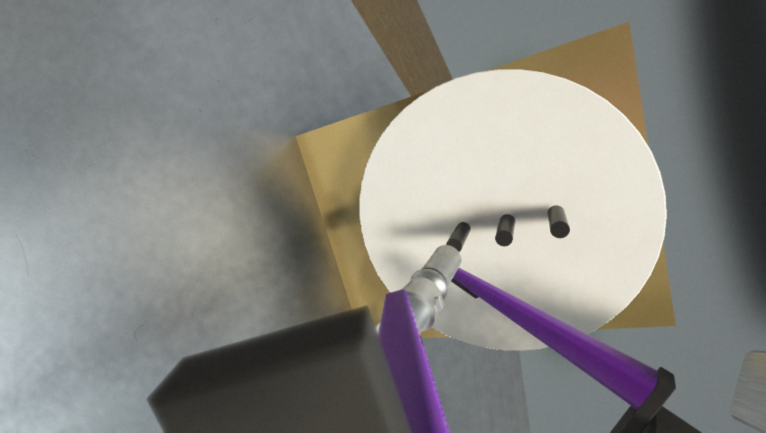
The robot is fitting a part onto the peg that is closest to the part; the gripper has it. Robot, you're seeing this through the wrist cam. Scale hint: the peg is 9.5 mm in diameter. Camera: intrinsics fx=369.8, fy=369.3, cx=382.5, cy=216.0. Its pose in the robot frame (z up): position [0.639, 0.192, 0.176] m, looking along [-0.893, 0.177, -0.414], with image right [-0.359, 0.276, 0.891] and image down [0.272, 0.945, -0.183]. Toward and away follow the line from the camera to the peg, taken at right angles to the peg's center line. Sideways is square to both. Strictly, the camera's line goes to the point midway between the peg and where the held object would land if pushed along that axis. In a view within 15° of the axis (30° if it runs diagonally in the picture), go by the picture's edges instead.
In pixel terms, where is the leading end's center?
[448, 257]
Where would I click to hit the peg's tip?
[453, 246]
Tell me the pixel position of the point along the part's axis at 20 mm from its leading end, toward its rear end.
[434, 277]
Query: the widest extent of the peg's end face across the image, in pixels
17
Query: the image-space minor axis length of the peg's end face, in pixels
15
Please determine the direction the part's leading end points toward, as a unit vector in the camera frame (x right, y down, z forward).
[0.46, -0.40, 0.79]
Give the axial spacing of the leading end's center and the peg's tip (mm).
25.0
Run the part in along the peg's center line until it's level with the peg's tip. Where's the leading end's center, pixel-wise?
[456, 241]
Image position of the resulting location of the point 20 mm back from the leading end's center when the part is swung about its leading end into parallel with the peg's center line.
[439, 272]
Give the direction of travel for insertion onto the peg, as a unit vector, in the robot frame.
[-1.00, 0.00, 0.00]
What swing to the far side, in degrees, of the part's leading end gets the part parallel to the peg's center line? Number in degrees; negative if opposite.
11
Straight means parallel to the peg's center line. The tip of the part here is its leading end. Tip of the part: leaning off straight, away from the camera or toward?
Toward
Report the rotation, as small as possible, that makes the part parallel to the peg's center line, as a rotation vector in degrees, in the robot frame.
[0, -9, -7]
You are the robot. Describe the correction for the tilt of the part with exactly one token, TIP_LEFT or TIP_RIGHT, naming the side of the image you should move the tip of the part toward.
TIP_LEFT
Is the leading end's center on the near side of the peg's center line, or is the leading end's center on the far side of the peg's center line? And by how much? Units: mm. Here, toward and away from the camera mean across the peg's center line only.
3.6 mm to the near side
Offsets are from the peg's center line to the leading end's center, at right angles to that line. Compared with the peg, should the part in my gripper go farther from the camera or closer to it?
It should go farther from the camera.
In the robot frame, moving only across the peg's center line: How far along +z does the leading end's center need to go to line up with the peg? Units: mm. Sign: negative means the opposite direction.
-2.3
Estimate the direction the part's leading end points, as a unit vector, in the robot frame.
[-0.98, -0.11, 0.16]
